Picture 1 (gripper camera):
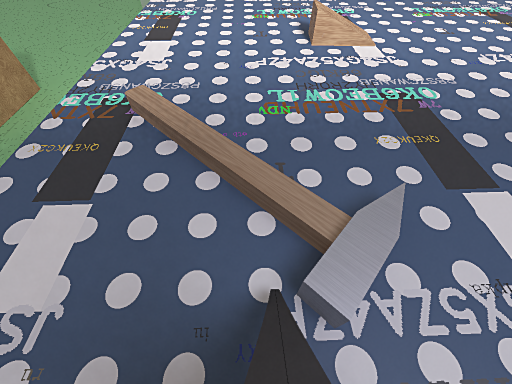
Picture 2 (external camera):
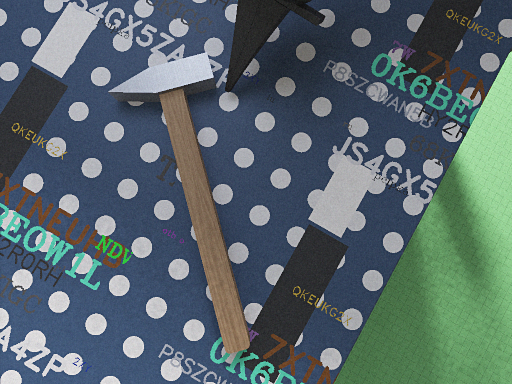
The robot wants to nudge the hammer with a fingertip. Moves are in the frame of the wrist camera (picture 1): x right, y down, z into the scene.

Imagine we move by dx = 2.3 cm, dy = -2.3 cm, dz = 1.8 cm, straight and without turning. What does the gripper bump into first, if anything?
The hammer

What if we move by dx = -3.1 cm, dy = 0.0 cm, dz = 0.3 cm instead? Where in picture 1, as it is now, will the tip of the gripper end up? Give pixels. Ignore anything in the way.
(221, 290)

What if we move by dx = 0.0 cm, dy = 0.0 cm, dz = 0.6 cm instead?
(273, 288)
